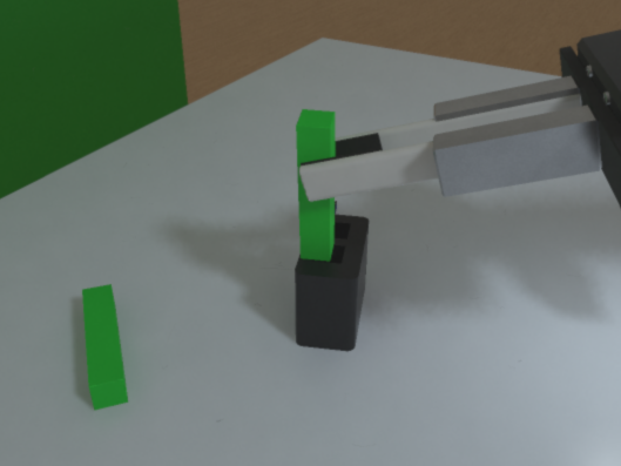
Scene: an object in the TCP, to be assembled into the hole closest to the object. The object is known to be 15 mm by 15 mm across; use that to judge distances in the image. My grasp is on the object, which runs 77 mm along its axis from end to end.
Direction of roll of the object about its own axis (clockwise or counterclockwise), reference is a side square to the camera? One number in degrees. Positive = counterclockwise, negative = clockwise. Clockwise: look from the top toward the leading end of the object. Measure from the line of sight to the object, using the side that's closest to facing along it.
-10
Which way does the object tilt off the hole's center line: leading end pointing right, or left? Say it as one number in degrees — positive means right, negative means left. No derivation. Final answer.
1
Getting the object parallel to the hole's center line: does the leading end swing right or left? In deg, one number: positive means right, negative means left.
-1
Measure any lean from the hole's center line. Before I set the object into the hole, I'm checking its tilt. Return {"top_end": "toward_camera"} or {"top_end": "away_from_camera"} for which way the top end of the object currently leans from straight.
{"top_end": "toward_camera"}
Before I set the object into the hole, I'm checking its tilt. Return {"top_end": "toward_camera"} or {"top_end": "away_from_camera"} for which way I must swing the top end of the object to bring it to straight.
{"top_end": "away_from_camera"}
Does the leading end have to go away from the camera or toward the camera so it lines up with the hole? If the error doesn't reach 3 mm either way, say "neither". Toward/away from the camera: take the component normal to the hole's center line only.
neither
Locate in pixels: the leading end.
(317, 250)
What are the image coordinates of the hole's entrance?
(327, 253)
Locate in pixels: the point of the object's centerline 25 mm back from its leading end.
(317, 211)
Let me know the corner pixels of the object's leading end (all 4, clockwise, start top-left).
(305, 239), (334, 242), (329, 261), (300, 258)
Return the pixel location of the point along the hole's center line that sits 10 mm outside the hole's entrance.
(328, 236)
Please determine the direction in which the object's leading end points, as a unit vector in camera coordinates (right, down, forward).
[-0.02, 0.79, 0.62]
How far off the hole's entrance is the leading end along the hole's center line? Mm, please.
1.1 mm
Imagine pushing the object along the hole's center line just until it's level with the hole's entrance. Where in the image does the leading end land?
(317, 252)
